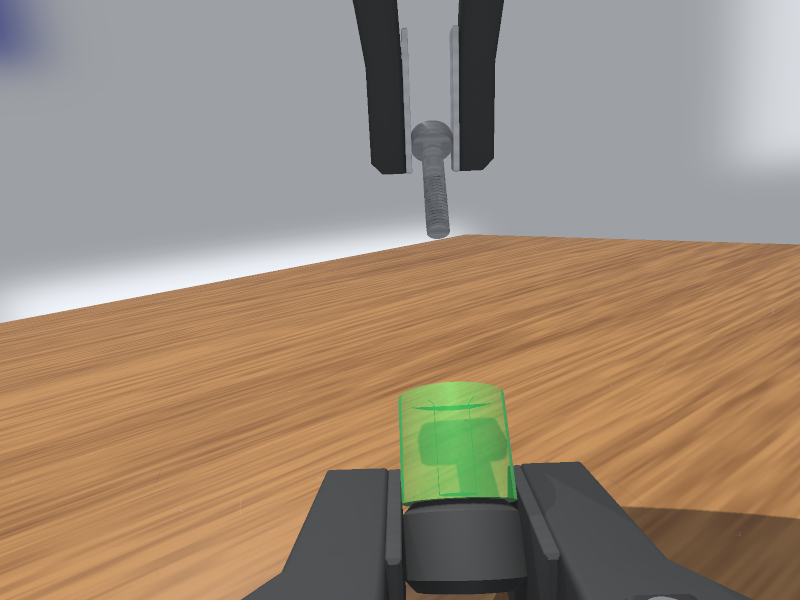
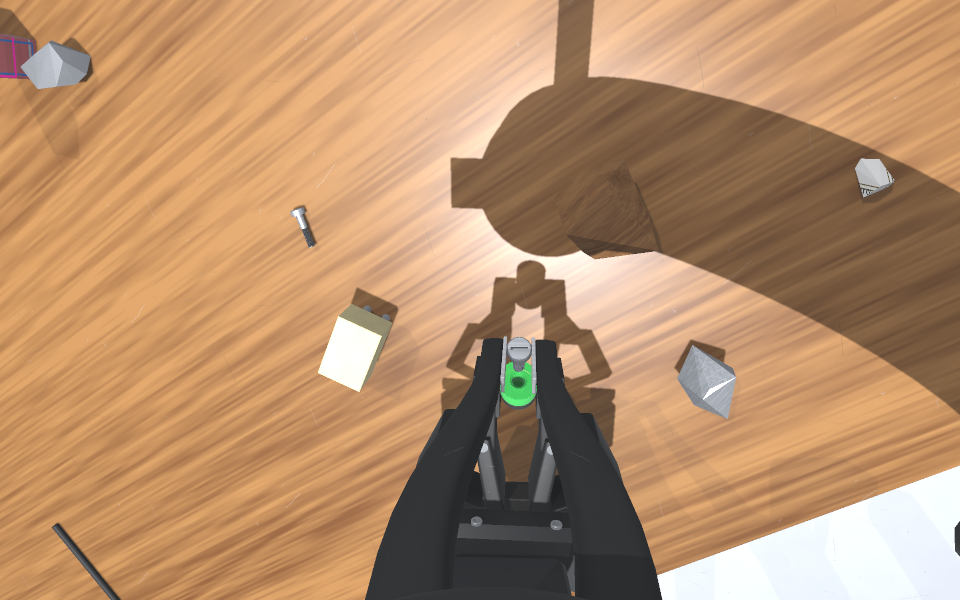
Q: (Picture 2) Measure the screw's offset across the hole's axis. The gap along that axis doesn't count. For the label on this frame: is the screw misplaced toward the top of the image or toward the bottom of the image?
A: Bottom
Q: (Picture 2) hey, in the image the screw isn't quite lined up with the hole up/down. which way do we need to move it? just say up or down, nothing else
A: up
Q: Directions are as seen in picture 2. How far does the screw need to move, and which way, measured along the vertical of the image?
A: 1.4 mm toward the top
